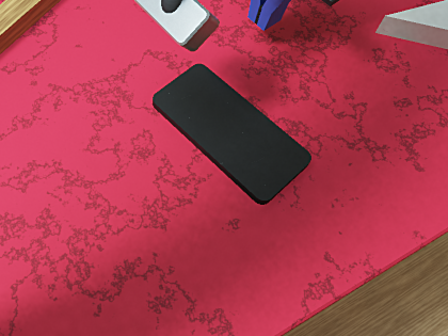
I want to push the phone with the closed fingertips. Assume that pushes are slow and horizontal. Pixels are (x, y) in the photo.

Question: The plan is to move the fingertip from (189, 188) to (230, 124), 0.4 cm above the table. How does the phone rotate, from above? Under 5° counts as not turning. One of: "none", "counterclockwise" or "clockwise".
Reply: none
